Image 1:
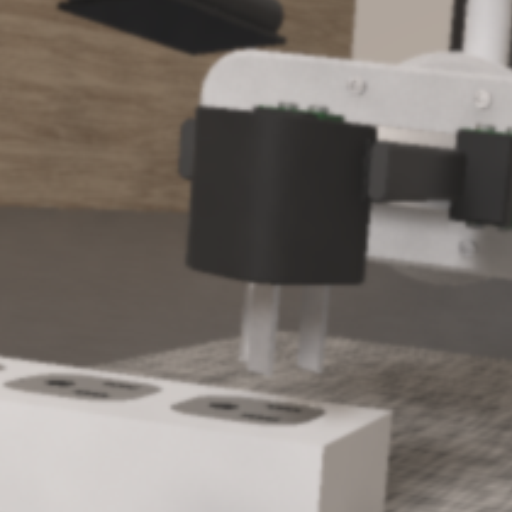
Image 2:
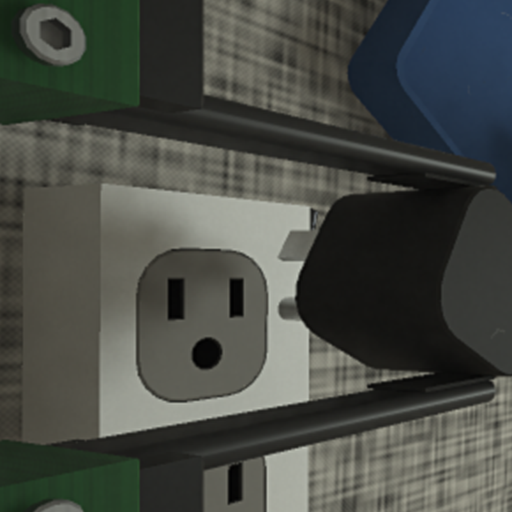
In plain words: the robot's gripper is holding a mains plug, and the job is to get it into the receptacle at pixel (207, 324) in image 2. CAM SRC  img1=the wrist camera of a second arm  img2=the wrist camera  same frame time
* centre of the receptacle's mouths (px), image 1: x=249, y=409
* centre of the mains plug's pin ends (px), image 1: x=269, y=367
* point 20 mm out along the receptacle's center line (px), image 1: x=256, y=317
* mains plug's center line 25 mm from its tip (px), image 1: x=278, y=244
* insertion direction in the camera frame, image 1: [-0.10, 0.98, 0.15]
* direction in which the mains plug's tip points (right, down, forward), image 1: [-0.11, 0.98, 0.16]
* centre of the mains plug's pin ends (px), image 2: x=297, y=283
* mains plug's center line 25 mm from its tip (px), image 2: x=392, y=283
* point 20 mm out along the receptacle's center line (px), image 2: x=278, y=327
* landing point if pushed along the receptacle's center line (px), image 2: x=258, y=282
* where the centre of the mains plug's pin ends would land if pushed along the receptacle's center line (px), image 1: x=265, y=423

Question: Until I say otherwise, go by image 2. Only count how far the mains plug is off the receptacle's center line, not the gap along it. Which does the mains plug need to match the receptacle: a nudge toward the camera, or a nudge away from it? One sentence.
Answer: It needs a nudge toward the camera.

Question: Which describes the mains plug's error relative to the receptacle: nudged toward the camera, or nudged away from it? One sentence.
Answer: It's nudged away from the camera.

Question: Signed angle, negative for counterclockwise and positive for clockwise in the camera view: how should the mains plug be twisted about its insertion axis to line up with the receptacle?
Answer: -29.0°

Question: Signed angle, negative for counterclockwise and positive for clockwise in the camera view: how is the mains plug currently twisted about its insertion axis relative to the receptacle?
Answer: 29.0°

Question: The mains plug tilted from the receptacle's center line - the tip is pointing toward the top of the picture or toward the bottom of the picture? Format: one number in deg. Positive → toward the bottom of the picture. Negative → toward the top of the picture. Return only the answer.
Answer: 0.6

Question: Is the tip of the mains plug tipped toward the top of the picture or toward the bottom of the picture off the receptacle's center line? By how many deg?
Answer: down, 0.6°

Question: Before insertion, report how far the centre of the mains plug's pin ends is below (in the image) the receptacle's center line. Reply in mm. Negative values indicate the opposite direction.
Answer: -8.8

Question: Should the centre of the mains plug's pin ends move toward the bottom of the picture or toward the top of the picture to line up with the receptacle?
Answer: down

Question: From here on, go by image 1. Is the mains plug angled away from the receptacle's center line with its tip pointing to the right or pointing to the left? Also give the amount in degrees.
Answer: left, 0.3°
